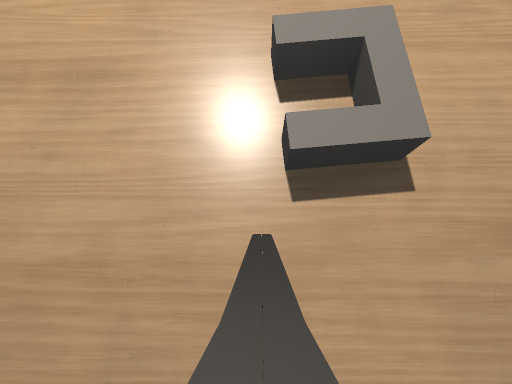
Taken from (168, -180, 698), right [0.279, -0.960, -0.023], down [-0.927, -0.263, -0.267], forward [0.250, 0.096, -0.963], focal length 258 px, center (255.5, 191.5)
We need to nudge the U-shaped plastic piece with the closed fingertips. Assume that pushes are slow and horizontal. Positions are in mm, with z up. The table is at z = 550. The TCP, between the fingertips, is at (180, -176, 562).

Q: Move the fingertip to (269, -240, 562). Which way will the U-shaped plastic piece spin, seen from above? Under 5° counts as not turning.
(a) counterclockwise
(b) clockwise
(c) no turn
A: a

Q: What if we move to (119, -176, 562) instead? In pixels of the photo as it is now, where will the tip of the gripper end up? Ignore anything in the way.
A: (225, 366)

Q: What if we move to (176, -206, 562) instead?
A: (316, 262)

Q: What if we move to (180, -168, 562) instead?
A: (247, 233)

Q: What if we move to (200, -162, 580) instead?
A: (244, 186)
